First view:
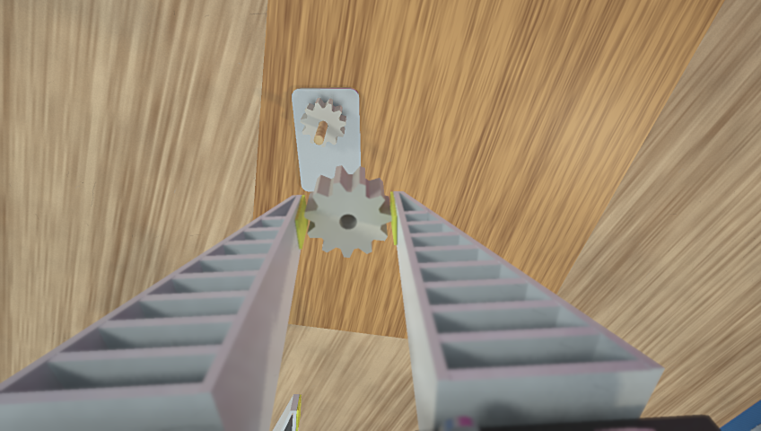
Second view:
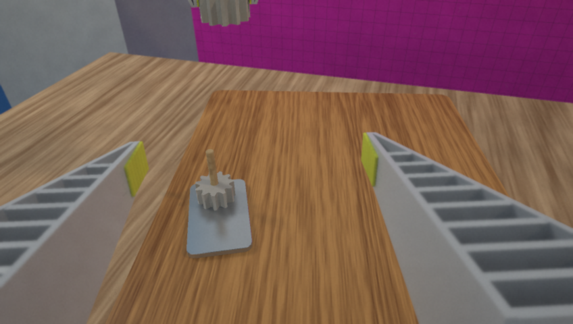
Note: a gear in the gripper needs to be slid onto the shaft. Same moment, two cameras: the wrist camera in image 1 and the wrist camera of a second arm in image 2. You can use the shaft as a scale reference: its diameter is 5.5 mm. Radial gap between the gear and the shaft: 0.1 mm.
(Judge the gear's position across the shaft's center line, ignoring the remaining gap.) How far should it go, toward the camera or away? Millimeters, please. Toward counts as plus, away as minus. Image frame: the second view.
+5.2 mm

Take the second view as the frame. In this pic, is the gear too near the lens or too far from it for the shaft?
Too far

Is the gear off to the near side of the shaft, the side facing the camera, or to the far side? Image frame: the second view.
far

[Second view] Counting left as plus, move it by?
19.9 mm
